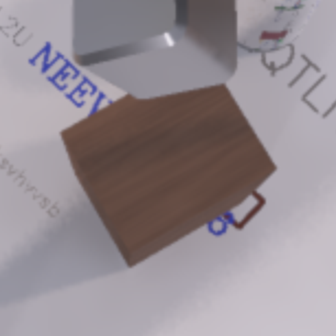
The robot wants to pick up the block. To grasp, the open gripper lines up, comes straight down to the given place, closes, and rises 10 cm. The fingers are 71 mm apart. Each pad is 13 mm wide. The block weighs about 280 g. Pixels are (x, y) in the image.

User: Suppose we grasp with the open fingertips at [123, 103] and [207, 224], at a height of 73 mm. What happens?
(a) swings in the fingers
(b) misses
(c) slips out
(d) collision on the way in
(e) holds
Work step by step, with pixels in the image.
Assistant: Way in: clear.
The fingers overlap it by 25 mm from their tips.
Width at the pads: 63 mm
Once gripped, the pads press on it head-on.
Weight: about 280 g
Center of mass: [162, 172], 1 mm horizontally from the middle of where it's gripped
The pads can hold that.
Answer: e
